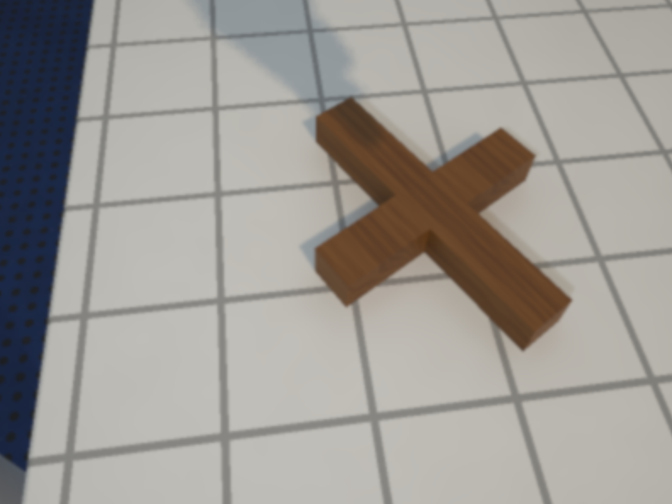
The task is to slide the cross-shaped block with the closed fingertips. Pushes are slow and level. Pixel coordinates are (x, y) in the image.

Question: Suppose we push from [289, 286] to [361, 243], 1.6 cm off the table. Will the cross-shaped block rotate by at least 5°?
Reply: No.
